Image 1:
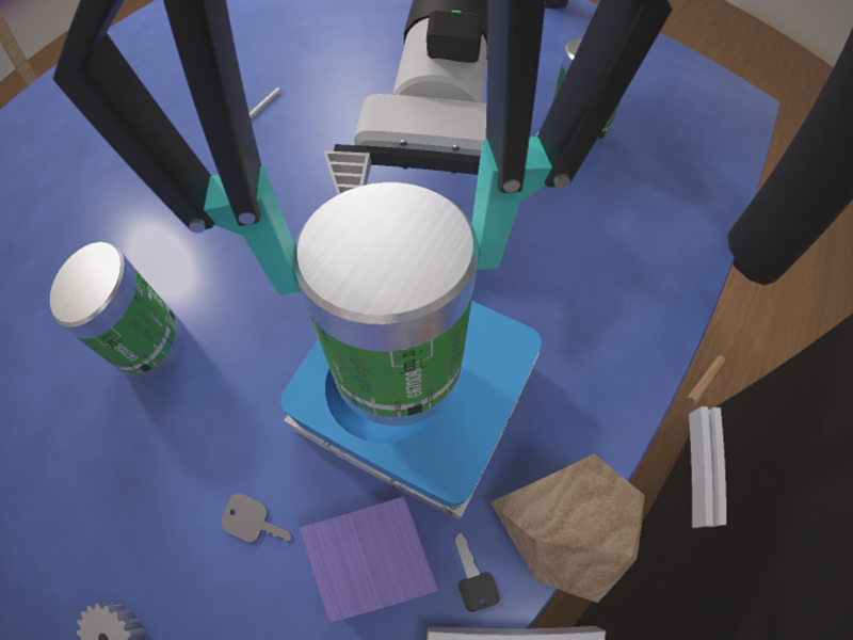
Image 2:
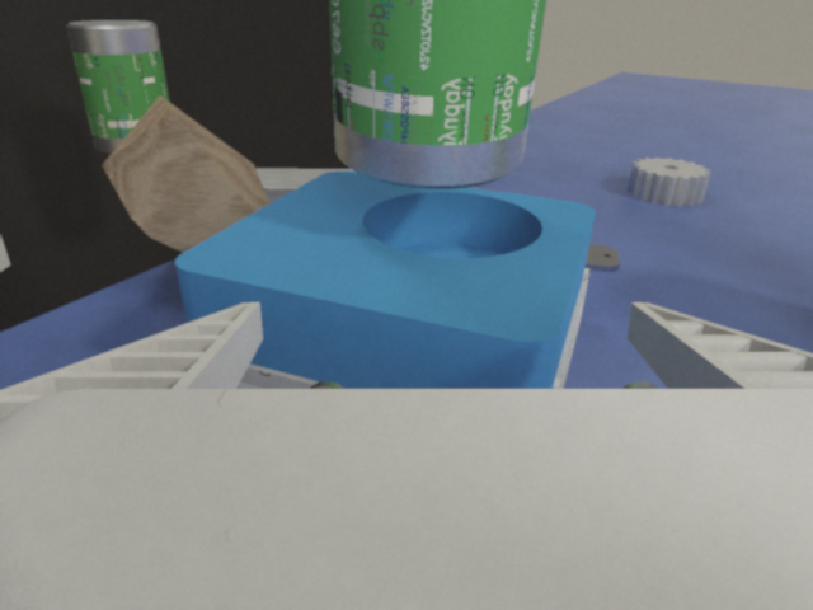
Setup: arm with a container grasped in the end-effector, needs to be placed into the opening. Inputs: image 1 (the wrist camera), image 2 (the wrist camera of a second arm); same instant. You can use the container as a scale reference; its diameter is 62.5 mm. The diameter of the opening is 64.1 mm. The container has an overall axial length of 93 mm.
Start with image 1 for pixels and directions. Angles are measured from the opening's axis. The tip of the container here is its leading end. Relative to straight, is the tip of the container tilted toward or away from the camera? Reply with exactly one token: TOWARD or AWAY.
TOWARD
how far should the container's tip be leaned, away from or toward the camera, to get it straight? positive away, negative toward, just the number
+4.9°
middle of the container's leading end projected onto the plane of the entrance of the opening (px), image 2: (426, 222)
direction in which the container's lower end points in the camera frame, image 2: [-0.03, 0.83, 0.56]
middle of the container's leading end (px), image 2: (429, 154)
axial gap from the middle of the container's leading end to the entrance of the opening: 24.2 mm
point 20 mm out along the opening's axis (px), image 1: (379, 372)
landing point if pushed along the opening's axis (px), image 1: (399, 384)
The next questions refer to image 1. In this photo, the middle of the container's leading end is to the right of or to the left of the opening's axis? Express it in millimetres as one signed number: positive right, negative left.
9.3
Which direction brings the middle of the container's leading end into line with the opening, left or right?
left
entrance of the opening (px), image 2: (451, 220)
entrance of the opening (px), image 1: (382, 385)
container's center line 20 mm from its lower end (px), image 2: (432, 93)
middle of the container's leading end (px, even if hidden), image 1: (397, 367)
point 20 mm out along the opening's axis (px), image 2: (455, 165)
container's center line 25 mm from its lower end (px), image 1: (394, 342)
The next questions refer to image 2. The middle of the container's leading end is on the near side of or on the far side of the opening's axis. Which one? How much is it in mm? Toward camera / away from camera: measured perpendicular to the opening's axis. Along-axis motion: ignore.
2.4 mm to the near side
